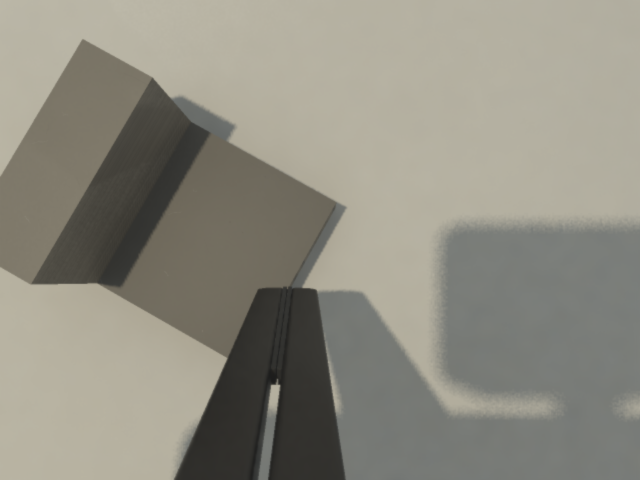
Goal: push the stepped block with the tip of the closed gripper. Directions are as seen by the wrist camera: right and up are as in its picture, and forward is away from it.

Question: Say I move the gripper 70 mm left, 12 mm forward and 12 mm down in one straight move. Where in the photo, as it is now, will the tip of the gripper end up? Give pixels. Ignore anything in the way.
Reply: (27, 333)

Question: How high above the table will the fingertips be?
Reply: 36 mm

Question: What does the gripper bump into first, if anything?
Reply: Nothing

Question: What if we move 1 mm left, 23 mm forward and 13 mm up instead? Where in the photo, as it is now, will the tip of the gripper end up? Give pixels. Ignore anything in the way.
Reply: (288, 240)

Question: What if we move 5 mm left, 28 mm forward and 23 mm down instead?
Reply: (275, 363)

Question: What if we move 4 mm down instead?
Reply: (287, 310)

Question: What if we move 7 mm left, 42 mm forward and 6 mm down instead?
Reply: (272, 300)

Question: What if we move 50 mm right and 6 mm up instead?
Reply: (489, 269)

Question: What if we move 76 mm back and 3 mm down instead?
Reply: (251, 378)
